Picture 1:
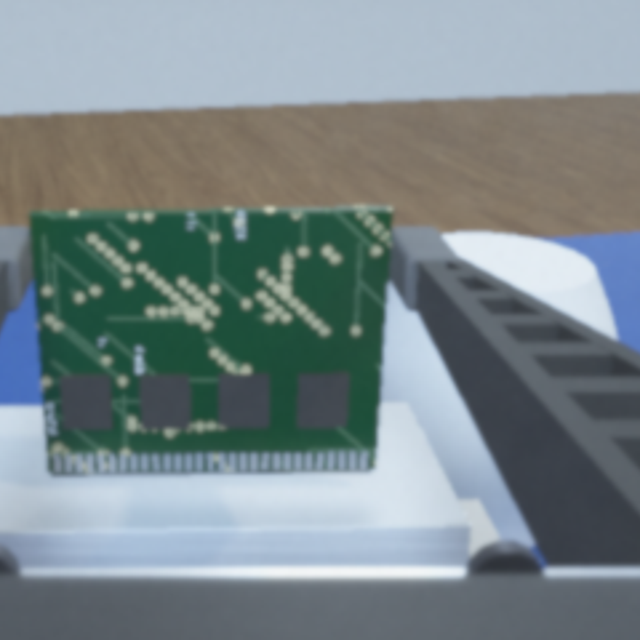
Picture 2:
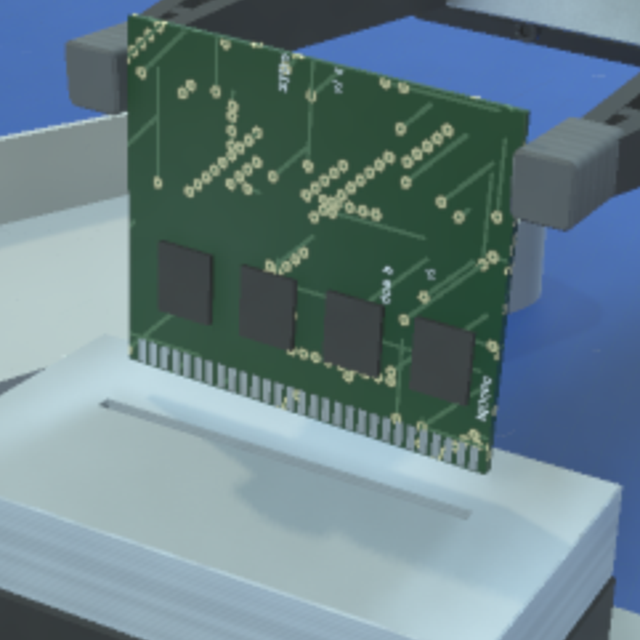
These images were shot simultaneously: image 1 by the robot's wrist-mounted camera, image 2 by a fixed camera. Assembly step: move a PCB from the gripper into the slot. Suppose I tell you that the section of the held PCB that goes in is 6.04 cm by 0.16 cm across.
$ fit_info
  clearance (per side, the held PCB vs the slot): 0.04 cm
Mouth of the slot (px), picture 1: (211, 471)
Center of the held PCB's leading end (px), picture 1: (211, 469)
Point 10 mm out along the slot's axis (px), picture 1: (211, 424)
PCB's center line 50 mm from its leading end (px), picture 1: (210, 216)
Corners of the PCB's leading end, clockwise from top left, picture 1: (54, 468), (369, 465), (371, 470), (52, 473)
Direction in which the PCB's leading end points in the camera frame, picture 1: [0.01, 0.94, 0.34]
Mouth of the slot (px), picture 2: (278, 456)
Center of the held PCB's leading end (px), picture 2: (303, 413)
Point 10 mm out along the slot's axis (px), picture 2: (277, 395)
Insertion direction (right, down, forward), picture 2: [-0.09, 0.85, 0.51]
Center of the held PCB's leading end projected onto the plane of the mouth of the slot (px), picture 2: (303, 438)
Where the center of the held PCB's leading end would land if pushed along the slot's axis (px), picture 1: (211, 489)
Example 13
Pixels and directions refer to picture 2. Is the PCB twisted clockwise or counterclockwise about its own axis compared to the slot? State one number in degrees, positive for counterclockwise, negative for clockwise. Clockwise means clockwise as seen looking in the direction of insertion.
-1.4
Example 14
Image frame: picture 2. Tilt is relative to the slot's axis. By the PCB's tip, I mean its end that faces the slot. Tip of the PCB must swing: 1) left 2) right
2
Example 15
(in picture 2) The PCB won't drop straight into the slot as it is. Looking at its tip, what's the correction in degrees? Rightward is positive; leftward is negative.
+3.1°
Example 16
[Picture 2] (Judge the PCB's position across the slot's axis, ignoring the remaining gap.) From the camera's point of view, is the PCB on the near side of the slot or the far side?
The far side.
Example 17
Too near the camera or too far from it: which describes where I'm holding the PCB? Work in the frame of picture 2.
Too far from it.
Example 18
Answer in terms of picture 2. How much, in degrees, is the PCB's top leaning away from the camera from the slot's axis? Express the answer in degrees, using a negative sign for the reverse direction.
3.4
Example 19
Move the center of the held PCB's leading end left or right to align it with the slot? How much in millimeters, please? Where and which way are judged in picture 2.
Left, 3.5 mm
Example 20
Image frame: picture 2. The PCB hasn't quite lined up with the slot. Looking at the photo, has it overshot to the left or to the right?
It has overshot to the right.
